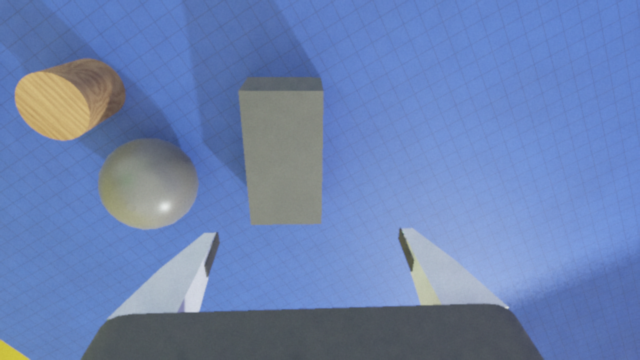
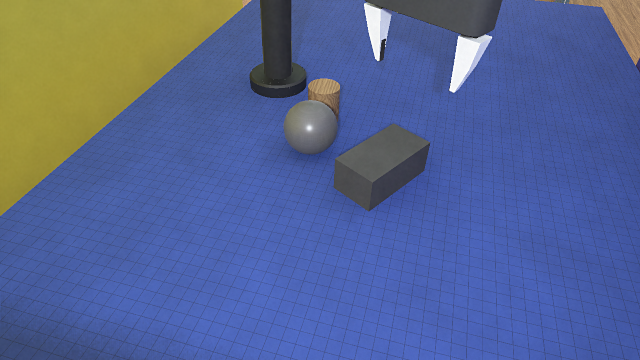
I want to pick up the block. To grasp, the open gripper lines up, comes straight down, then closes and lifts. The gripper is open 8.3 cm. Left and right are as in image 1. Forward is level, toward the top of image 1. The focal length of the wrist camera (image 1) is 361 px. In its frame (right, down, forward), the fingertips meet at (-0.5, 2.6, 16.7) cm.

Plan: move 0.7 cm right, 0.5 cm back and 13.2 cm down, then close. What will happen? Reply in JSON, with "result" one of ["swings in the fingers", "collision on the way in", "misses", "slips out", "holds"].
{"result": "collision on the way in"}

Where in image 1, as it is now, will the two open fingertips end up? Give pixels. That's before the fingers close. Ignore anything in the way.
(264, 142) and (368, 141)

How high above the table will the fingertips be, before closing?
1.1 cm

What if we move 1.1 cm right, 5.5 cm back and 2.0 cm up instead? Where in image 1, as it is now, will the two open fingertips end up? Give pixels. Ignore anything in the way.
(248, 354) and (420, 349)

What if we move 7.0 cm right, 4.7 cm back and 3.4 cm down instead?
(356, 263) and (490, 260)

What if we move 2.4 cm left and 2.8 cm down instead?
(184, 206) and (342, 203)
